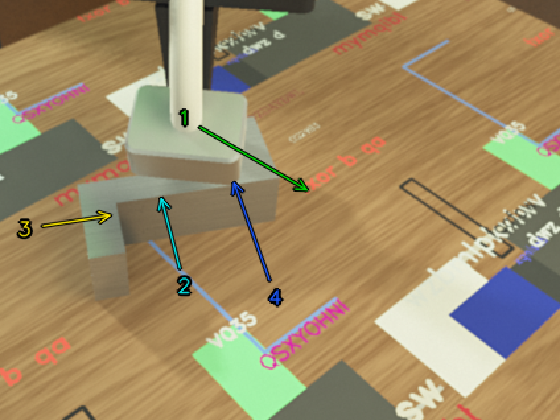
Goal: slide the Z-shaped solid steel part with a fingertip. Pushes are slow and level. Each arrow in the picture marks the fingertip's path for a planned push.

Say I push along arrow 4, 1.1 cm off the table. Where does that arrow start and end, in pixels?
From [269, 280] to [234, 182]

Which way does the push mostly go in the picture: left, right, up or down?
up

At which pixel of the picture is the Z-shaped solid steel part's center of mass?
[179, 203]

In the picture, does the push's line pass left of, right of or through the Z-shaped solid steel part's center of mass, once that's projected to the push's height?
Right of it

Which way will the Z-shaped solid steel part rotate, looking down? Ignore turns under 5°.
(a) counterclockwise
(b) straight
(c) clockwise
a
